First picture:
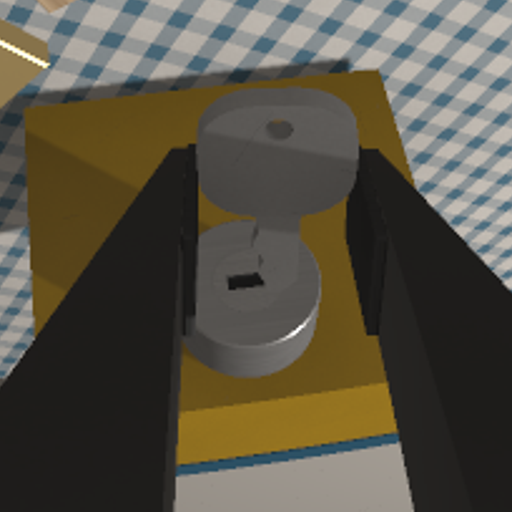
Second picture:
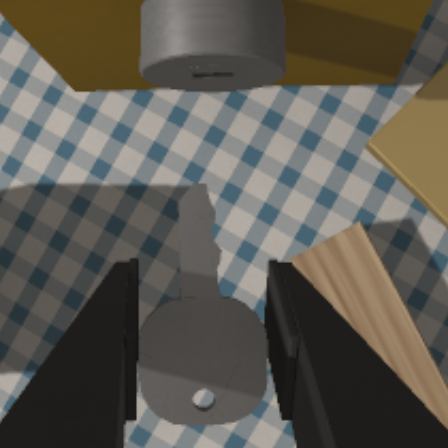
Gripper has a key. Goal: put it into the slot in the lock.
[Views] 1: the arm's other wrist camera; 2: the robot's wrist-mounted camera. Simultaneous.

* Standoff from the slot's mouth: 23.6 mm
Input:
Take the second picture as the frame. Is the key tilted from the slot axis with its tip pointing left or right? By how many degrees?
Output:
Left, 1 degree
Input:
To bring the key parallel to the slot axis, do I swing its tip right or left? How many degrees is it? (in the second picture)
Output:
Right, 1 degree
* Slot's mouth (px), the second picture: (213, 74)
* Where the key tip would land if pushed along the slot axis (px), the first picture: (268, 347)
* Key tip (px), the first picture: (273, 285)
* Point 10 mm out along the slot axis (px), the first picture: (249, 253)
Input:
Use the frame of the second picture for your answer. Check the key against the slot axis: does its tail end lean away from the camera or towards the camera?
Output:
Away
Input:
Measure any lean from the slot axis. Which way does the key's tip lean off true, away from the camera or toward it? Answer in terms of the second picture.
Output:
Toward
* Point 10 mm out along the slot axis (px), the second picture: (213, 124)
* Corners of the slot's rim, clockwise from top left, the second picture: (192, 73), (232, 72), (233, 76), (193, 77)
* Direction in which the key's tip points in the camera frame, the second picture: [-0.02, -1.00, -0.06]
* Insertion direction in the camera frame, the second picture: [0.00, -1.00, 0.06]
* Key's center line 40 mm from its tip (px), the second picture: (203, 409)
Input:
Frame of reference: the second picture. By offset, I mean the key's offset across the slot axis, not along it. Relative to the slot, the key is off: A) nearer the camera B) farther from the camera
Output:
A
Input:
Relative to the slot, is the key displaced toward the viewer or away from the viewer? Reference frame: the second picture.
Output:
Toward the viewer
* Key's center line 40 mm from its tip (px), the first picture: (278, 110)
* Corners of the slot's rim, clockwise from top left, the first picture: (226, 276), (267, 271), (269, 285), (228, 290)
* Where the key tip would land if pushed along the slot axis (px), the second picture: (198, 53)
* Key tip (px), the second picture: (199, 183)
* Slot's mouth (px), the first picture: (248, 280)
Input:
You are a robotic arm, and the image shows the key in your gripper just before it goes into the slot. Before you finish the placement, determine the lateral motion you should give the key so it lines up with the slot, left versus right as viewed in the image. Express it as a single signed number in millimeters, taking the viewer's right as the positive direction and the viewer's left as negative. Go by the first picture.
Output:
-4.6 mm
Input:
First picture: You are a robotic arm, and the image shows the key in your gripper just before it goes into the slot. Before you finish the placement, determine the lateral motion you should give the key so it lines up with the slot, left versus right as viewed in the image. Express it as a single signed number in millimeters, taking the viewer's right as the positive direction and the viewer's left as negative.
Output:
-4.6 mm
